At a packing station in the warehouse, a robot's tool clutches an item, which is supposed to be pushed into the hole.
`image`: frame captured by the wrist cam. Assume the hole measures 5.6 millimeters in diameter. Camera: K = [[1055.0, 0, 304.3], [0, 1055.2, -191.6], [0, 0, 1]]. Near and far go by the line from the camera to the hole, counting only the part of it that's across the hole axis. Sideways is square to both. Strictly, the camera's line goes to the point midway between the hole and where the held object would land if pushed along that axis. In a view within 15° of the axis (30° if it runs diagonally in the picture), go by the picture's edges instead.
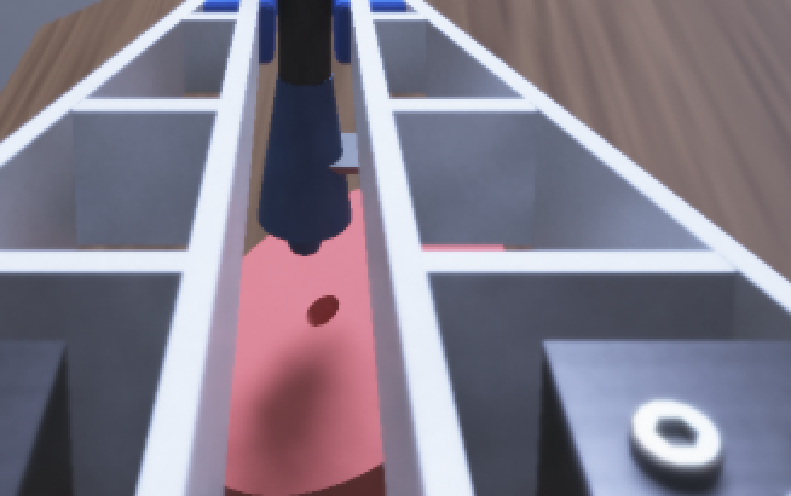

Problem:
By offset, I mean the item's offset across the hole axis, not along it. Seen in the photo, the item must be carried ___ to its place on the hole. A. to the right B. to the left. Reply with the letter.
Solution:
B
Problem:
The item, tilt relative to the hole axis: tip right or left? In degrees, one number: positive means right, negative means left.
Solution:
-27
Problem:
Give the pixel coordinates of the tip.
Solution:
(304, 247)
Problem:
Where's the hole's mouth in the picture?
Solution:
(322, 310)
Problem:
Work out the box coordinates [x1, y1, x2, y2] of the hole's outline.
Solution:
[305, 295, 339, 326]
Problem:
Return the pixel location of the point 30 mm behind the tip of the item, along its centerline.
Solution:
(304, 56)
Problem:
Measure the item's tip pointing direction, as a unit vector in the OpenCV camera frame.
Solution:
[0.00, 0.98, 0.19]
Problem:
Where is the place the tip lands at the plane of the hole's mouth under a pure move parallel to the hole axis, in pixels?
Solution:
(337, 301)
